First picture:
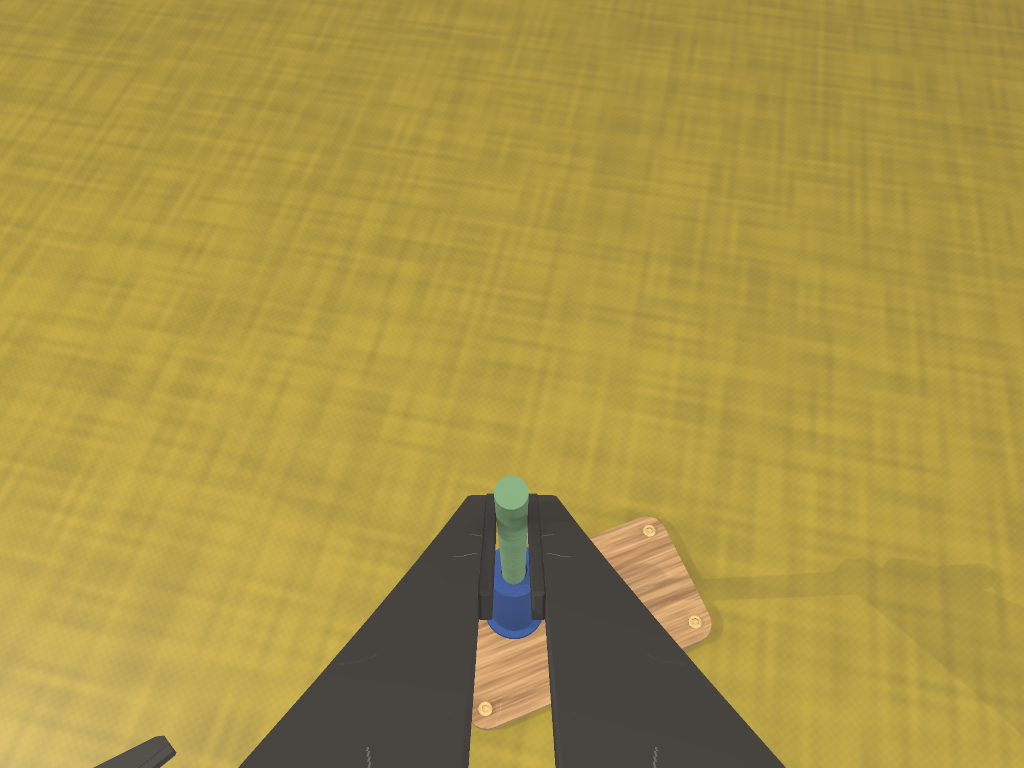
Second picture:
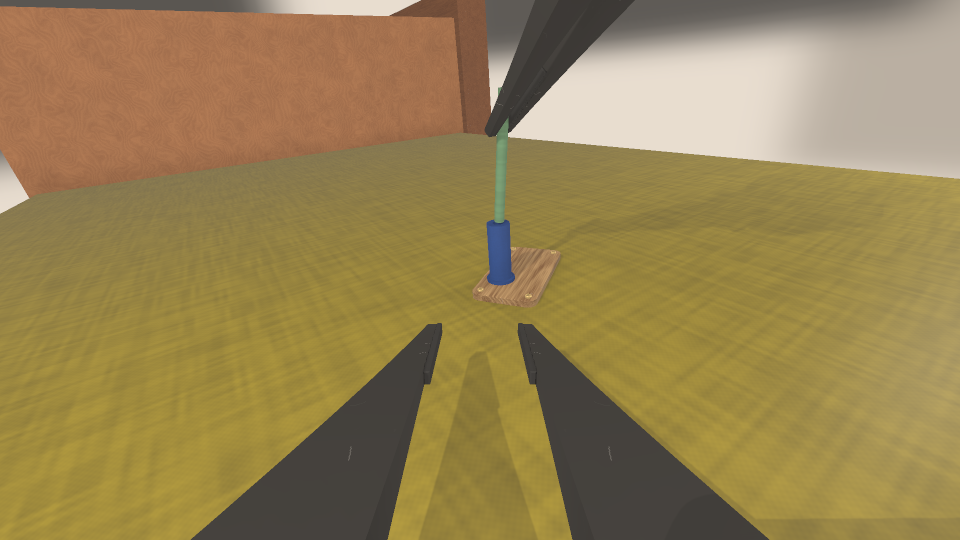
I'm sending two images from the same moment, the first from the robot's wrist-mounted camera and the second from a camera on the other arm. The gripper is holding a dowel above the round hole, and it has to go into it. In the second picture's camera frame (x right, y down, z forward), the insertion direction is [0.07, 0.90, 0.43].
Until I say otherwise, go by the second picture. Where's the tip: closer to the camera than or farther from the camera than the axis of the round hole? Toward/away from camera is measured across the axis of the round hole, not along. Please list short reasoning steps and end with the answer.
The second picture: tip at (499, 220), round hole at (498, 222)
The first picture: tip at (513, 572), round hole at (514, 569)
Let g be the gap along the axis, d the offset away from the second picture's camera, and s the offset to the right in the second picture
s ≈ 0.8 mm
In the second picture it looks 1.1 mm out along the axis: 0.95 g + 0.32 d = 1.1
In the first picture it looks -0.1 mm across the axis (right is positive): 0.74 d + 0.67 s = -0.1
Solving: g = 1.4 mm, d = -0.9 mm
=> Closer

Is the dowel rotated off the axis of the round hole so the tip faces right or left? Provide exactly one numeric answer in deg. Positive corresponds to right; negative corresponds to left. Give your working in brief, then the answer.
Tip at (499, 220)
50 mm back along its center line: (502, 137)
If it were straight, that would be at (494, 137)
The difference has a component of 7.2 px right
At about 1.78 px/mm, that's 7.2 / 1.78 = 4.0 mm
Its upper end leans asin(4.0 / 50) = 5° that way, so its tip points left
=> -5

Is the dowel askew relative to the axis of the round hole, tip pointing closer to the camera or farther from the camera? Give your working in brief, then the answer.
If it were straight, the dowel would be seen about 71° from end-on
It's seen about 67° from end-on
Its upper end leans 71 - 67 = 4° closer to the camera, so its tip points farther from the camera
=> Farther
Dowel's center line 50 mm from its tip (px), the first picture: (512, 526)
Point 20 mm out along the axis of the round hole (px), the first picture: (514, 545)
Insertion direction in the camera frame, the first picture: [0.00, 0.51, 0.86]
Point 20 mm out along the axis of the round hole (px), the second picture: (496, 191)
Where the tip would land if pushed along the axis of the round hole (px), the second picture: (499, 223)
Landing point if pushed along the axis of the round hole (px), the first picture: (513, 574)

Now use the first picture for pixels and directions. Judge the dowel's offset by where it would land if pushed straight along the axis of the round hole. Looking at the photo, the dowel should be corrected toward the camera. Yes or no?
No

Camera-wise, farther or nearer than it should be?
Nearer
